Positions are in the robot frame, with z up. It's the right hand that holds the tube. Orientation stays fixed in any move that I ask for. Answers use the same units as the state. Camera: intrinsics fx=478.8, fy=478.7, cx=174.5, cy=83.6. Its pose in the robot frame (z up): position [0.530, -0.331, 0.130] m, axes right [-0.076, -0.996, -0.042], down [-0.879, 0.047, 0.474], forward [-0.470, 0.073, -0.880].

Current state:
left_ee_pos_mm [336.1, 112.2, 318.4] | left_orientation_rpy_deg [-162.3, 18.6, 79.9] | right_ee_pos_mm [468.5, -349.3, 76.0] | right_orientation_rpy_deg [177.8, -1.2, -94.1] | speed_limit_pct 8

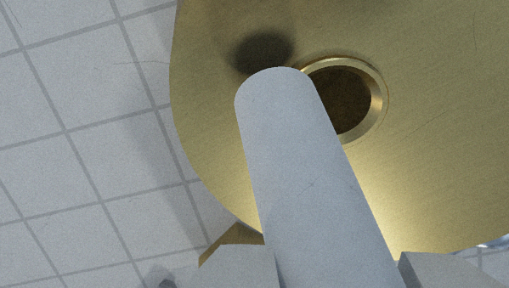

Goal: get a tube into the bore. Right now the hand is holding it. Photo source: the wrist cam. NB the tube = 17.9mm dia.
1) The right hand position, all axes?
[468.5, -349.3, 76.0]
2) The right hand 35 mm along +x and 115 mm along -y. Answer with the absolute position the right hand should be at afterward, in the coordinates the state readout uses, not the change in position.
[503.5, -464.3, 76.0]
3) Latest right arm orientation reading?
[177.8, -1.2, -94.1]
